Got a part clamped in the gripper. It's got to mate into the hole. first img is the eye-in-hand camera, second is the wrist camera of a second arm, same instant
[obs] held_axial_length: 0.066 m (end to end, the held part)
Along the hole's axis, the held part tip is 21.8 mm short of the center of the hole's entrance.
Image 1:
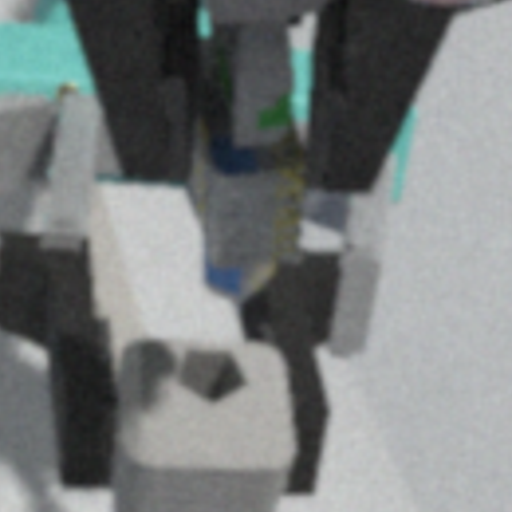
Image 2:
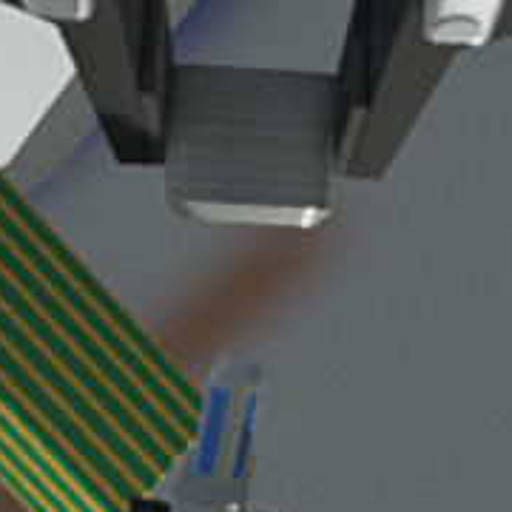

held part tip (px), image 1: (234, 285)
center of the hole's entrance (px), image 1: (210, 374)
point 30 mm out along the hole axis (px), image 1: (243, 222)
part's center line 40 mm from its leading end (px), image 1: (246, 68)
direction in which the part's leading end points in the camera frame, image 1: [-0.06, 0.46, 0.88]
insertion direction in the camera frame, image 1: [-0.17, 0.60, 0.78]
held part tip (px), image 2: (240, 359)
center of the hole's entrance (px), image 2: (249, 220)
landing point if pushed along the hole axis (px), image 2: (248, 219)
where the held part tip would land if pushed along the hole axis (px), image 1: (211, 391)

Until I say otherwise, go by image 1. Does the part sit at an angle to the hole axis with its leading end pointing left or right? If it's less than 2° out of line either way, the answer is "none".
right

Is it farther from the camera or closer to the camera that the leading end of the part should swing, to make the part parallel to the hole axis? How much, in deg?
closer, 11°

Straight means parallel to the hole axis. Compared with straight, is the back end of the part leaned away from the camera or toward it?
Toward the camera

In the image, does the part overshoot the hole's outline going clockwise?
No.

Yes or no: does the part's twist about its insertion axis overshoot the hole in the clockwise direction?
No

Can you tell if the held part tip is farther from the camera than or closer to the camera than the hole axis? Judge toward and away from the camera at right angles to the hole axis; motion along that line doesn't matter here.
closer

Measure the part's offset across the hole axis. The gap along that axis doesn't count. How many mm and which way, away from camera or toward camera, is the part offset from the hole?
3.2 mm toward the camera.

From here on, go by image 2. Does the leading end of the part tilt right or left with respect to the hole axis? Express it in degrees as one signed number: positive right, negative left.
8
